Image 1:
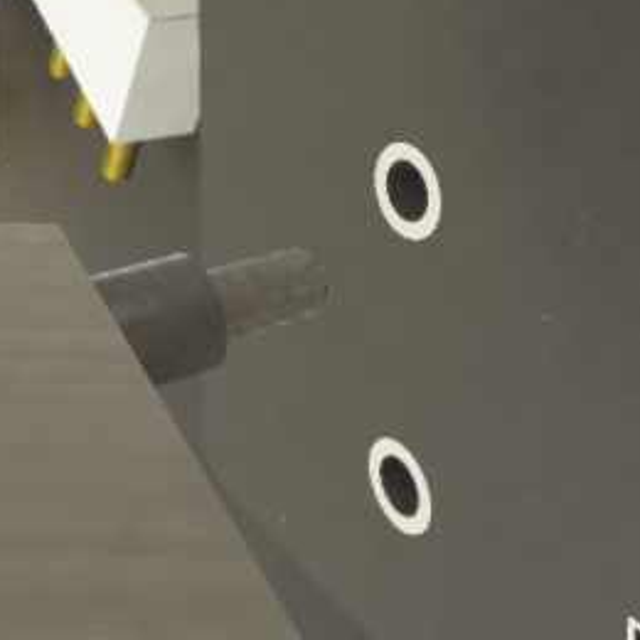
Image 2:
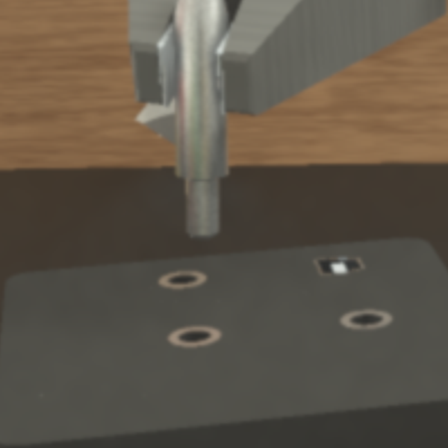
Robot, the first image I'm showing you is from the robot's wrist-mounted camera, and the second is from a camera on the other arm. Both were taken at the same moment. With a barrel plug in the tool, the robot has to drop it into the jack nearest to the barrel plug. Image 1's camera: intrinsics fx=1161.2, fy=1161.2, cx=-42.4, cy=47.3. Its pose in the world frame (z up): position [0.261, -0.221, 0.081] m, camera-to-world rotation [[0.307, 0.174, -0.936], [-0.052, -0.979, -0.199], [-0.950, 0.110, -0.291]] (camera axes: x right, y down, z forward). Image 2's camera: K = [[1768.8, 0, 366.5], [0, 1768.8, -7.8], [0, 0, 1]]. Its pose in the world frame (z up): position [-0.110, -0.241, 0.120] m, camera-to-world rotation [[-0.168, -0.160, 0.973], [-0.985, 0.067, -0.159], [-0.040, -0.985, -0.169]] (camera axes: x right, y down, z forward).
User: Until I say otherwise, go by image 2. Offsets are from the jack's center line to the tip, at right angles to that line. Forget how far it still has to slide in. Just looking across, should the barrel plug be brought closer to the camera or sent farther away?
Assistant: closer
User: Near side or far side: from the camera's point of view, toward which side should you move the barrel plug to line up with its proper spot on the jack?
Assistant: Near side
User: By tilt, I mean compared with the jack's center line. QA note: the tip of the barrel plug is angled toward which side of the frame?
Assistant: Left
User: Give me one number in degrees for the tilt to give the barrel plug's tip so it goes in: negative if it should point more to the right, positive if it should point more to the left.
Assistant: -3°
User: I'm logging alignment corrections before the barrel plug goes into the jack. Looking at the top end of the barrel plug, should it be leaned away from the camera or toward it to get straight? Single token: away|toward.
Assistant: toward
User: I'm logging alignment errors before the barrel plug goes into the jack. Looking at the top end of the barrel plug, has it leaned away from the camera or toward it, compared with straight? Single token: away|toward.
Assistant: away
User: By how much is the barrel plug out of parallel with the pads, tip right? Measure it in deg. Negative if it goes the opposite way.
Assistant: 4
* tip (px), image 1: (312, 278)
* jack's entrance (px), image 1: (407, 190)
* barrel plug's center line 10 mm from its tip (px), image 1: (205, 308)
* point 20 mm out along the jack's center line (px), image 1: (211, 224)
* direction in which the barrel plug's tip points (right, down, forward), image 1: [0.93, -0.17, 0.32]
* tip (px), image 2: (202, 235)
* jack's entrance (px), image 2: (194, 336)
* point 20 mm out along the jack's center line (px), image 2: (187, 223)
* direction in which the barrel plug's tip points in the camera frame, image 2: [0.00, 0.99, 0.12]
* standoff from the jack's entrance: 15 mm
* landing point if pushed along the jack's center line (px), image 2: (207, 319)
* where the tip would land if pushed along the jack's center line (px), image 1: (466, 248)
